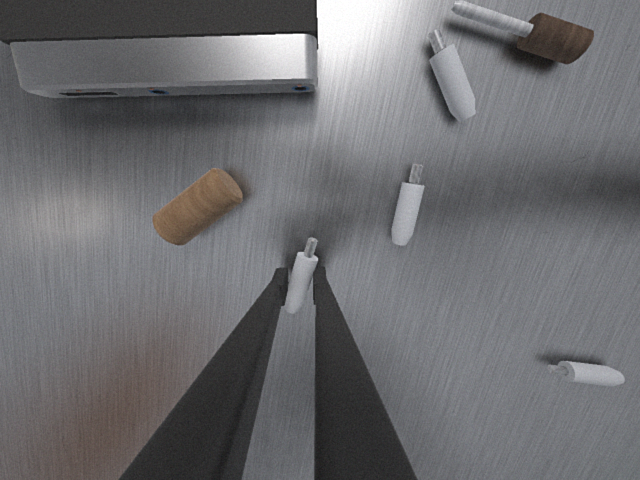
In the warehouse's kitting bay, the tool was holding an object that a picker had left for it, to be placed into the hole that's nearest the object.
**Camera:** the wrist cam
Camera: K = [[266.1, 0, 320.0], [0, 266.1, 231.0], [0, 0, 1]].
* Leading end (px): [313, 238]
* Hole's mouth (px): [300, 88]
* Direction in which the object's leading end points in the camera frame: [0.29, -0.93, -0.24]
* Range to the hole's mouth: 15.3 cm
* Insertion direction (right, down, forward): [-0.02, -0.97, -0.23]
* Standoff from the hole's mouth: 78 mm
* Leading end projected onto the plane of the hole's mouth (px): [309, 86]

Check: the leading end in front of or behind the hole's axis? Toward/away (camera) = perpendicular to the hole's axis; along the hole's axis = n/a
In front

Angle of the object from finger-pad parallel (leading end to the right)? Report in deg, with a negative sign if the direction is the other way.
18

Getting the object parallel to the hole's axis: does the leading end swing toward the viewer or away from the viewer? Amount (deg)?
2° away
